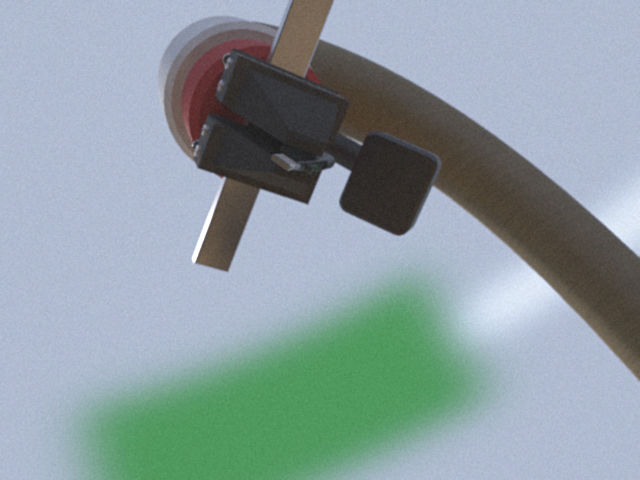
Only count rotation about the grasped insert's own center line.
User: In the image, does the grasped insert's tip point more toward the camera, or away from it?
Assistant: toward

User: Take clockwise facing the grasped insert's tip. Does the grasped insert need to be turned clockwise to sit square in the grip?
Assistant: no

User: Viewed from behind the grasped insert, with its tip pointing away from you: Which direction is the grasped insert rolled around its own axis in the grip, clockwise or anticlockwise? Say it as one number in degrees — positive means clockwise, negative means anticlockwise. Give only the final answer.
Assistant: -10
